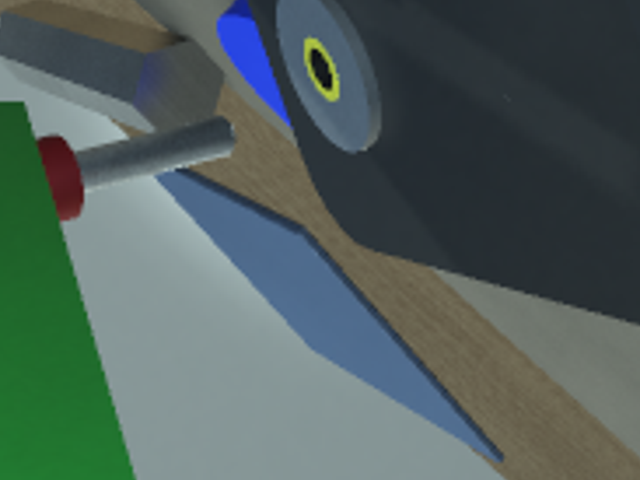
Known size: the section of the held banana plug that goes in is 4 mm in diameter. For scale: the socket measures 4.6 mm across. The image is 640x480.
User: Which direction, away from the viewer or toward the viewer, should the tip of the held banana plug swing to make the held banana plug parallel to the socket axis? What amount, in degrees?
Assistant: 11 degrees toward
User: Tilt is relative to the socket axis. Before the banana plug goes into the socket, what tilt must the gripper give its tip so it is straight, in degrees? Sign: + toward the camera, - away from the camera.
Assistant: +11°
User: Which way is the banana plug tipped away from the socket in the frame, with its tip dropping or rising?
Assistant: dropping
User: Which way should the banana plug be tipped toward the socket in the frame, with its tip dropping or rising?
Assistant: rising
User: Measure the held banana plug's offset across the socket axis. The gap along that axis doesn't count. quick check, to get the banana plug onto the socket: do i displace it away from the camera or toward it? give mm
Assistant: away from the camera, 3 mm
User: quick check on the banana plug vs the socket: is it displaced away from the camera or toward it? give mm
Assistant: toward the camera, 3 mm
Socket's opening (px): [321, 69]
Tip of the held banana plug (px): [228, 133]
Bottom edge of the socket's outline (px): [330, 90]
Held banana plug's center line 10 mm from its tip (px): [138, 157]
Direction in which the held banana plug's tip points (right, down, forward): [0.92, -0.23, 0.31]
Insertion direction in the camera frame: [0.92, -0.38, 0.13]
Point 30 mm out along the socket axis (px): [50, 181]
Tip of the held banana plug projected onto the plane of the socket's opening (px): [342, 86]
